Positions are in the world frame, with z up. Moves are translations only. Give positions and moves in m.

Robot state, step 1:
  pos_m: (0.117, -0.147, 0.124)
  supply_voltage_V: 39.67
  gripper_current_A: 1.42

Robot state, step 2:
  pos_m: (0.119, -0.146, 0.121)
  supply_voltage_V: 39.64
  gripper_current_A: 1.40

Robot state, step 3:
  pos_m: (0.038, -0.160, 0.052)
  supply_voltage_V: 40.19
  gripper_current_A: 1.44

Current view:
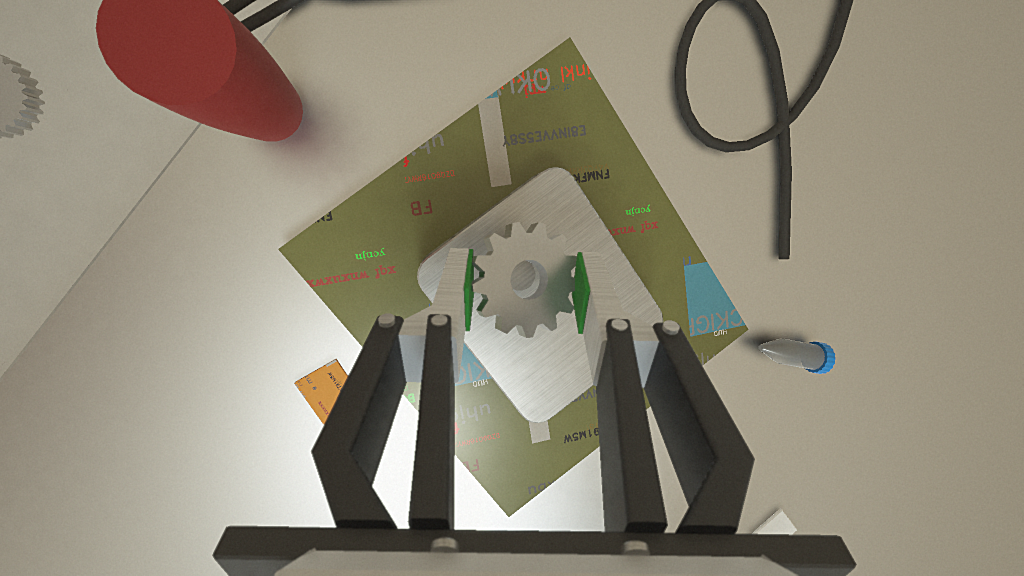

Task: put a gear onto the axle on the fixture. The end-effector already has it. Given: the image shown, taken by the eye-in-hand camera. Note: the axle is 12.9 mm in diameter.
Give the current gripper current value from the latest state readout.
1.44 A
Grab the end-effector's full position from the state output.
(0.038, -0.160, 0.052)
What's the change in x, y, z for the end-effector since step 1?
(-0.079, -0.013, -0.072)
